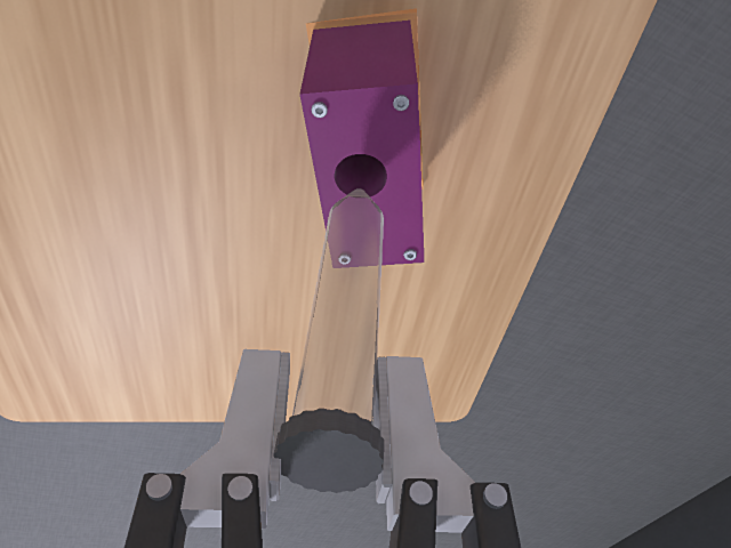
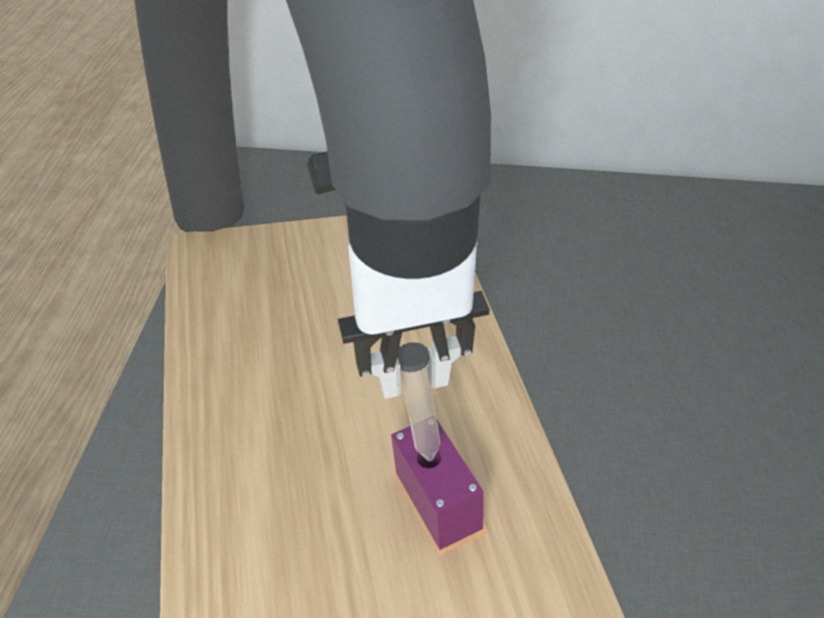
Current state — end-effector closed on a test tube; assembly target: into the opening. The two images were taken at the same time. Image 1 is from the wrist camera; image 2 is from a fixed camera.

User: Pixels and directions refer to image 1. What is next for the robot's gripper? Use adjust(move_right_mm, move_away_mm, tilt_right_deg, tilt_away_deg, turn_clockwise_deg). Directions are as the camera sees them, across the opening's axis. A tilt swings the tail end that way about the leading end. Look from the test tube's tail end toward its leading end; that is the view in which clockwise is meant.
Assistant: adjust(0.3, -4.0, 2, 5, 0)
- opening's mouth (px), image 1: (360, 176)
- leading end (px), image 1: (359, 194)
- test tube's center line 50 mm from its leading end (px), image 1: (348, 286)
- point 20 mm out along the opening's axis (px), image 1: (359, 211)
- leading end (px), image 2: (430, 458)
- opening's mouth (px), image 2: (428, 457)
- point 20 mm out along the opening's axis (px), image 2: (427, 441)
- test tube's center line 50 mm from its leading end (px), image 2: (421, 412)
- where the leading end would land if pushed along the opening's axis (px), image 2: (430, 462)
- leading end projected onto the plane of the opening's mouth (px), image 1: (359, 186)
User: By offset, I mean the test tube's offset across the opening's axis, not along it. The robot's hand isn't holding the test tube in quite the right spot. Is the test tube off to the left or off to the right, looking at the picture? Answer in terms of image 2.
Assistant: It's off to the right.
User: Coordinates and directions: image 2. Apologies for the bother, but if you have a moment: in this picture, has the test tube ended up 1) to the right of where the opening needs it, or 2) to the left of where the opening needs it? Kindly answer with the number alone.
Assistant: 1
